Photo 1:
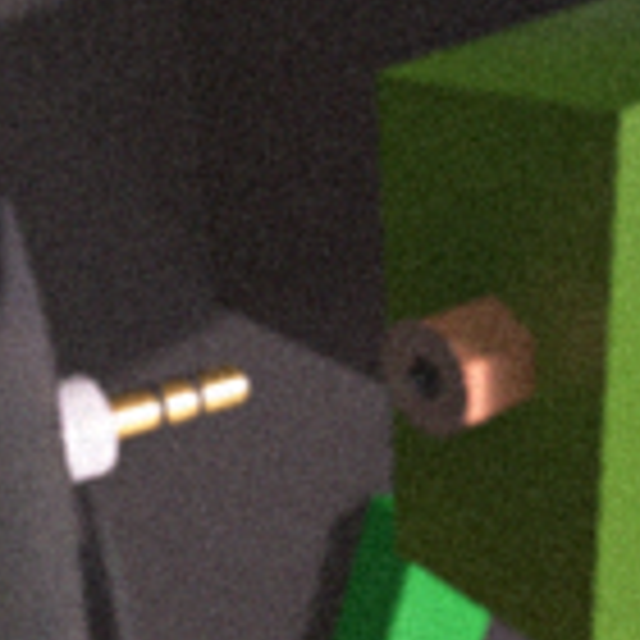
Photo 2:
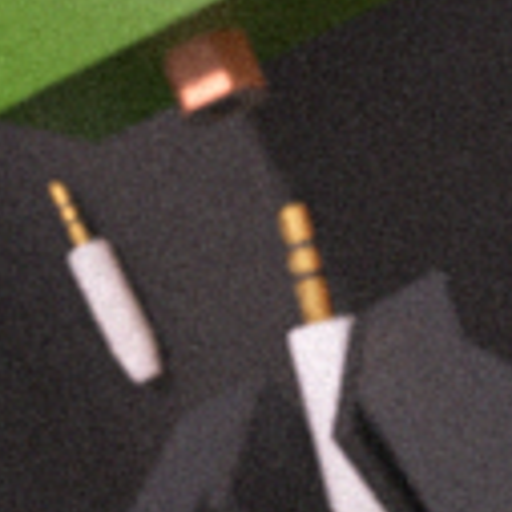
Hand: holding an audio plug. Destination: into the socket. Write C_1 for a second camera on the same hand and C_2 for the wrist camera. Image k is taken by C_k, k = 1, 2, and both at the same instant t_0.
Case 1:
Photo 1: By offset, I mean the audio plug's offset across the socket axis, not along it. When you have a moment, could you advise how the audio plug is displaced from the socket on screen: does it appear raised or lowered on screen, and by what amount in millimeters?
Raised, 5.2 mm
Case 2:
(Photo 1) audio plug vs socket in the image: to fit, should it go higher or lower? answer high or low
low
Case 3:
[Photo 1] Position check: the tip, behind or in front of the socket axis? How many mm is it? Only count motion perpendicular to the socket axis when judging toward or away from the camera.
behind, 7.6 mm
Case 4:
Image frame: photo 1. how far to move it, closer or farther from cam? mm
closer, 7.6 mm
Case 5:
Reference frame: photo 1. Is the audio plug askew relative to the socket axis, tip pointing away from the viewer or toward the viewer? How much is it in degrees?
away, 6°
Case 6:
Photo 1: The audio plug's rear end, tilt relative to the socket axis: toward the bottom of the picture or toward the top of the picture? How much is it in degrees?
up, 5°
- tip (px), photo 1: (236, 382)
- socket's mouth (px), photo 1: (424, 378)
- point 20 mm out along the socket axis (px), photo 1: (203, 467)
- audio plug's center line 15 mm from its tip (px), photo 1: (77, 427)
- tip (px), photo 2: (291, 207)
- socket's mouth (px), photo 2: (226, 107)
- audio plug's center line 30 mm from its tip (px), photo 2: (357, 464)
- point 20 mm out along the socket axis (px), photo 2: (297, 282)
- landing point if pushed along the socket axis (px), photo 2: (256, 119)
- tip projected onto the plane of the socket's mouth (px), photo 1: (345, 340)
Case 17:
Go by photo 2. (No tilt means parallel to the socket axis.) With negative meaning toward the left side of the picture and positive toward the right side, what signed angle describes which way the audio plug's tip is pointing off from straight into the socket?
+7°
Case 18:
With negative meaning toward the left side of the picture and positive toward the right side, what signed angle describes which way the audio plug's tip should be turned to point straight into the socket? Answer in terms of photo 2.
-7°
